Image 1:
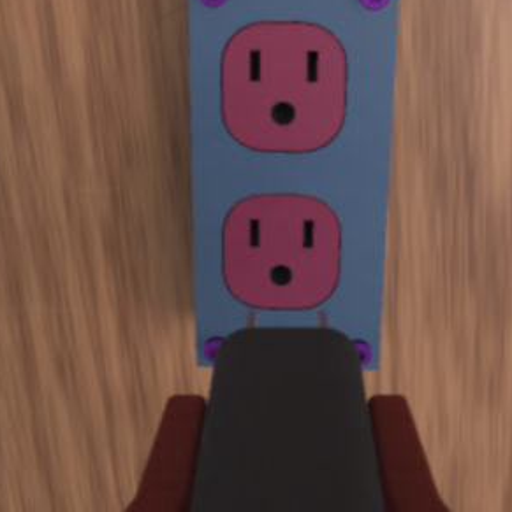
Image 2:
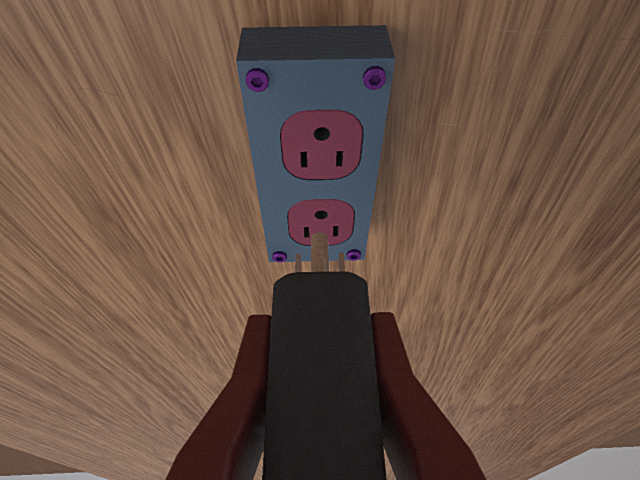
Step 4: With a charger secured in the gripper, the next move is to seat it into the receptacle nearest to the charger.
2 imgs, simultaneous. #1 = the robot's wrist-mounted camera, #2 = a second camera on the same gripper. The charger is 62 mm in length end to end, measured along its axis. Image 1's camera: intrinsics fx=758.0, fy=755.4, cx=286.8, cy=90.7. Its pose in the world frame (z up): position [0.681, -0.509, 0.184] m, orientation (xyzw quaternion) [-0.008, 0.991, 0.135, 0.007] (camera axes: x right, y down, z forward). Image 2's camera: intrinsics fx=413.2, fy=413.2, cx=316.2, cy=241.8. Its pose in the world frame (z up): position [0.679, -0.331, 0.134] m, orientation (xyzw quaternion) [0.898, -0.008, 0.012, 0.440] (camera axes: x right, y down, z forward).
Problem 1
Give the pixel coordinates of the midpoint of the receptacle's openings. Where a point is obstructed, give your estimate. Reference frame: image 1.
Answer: [281, 253]
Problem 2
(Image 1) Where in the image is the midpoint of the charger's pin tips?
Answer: [287, 349]
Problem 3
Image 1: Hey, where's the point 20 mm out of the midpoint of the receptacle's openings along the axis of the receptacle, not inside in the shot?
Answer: [279, 297]
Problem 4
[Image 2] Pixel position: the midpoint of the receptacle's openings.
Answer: [321, 147]
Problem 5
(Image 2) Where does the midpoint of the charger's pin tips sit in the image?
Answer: [319, 248]
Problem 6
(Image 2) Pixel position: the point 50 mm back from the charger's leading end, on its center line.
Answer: [323, 435]
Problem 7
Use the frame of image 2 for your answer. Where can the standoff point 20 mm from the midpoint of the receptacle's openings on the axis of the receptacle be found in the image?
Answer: [324, 188]
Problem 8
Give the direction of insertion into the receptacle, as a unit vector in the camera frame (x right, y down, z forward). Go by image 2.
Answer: [-0.03, -0.79, 0.61]
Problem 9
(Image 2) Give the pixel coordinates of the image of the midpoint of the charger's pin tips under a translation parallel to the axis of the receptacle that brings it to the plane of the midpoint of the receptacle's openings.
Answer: [315, 153]
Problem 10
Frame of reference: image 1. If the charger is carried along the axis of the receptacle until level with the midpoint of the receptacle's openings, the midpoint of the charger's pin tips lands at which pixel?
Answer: [290, 244]
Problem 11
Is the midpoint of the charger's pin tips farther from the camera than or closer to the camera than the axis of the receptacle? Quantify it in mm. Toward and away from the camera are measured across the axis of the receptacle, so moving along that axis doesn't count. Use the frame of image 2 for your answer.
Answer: Farther, 2 mm
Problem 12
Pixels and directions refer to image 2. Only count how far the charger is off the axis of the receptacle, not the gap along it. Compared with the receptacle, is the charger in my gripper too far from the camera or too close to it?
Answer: It's too far from the camera.
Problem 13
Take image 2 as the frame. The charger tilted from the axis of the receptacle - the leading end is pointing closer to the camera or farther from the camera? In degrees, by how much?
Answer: Closer, 1°
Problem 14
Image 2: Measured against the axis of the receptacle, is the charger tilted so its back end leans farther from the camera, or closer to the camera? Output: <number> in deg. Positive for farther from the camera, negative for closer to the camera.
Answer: 1
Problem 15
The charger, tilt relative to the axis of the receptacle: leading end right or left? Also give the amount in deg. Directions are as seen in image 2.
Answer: Right, 1°
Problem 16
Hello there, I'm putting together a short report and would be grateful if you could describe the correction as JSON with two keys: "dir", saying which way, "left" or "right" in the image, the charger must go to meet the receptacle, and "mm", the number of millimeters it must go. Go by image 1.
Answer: {"dir": "left", "mm": 2}
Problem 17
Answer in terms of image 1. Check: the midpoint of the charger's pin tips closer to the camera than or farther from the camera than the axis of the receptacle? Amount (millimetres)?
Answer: Closer, 2 mm
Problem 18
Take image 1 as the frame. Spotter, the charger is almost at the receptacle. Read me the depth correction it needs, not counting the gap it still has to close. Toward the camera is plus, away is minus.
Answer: -2 mm
